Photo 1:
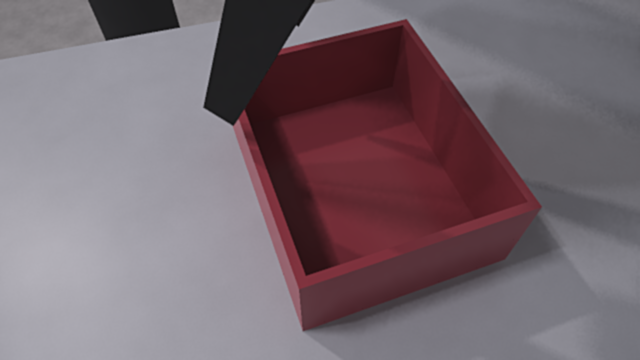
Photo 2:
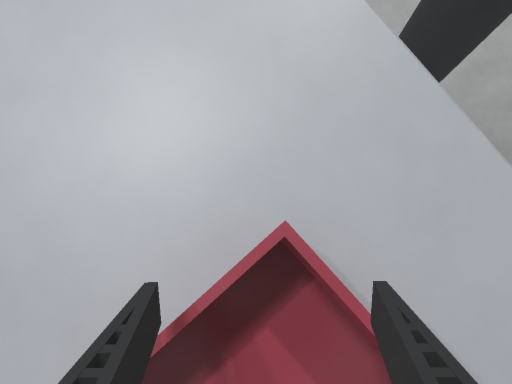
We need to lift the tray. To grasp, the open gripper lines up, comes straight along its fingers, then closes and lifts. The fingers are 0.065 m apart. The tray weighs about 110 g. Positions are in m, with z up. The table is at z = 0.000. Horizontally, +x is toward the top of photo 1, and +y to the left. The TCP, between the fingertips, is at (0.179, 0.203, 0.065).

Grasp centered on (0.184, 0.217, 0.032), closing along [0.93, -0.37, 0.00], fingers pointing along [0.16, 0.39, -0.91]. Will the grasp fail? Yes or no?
Yes
